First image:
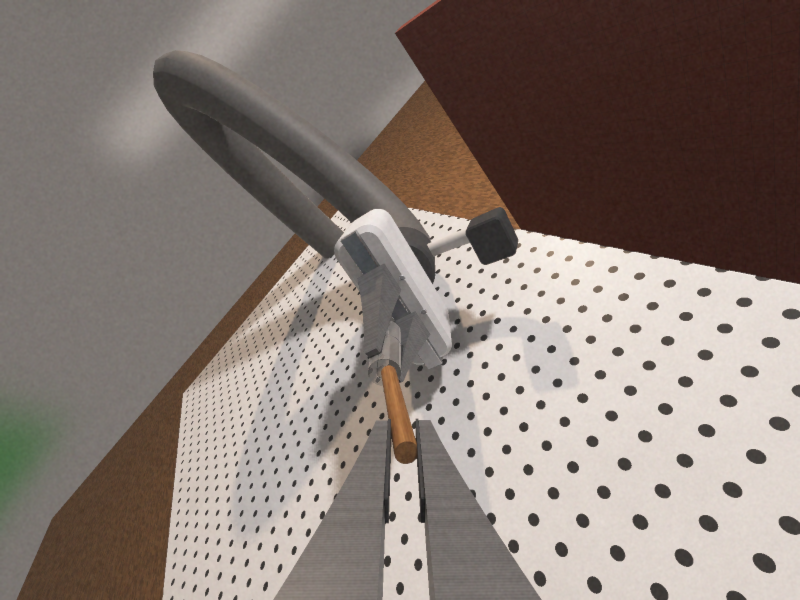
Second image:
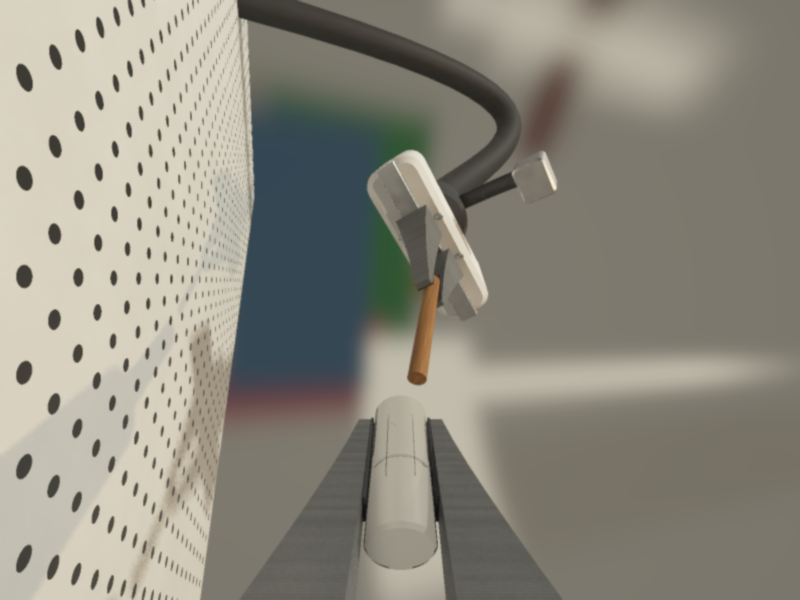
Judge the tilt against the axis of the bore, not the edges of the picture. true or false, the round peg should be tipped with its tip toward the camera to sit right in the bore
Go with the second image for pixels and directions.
true
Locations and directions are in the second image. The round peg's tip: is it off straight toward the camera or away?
Away, by 12.9°.
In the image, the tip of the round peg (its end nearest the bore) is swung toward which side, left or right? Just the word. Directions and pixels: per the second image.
left
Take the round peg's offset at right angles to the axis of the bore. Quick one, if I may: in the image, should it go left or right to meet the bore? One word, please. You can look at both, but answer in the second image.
left
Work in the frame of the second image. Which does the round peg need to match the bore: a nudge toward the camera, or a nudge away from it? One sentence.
It needs a nudge away from the camera.
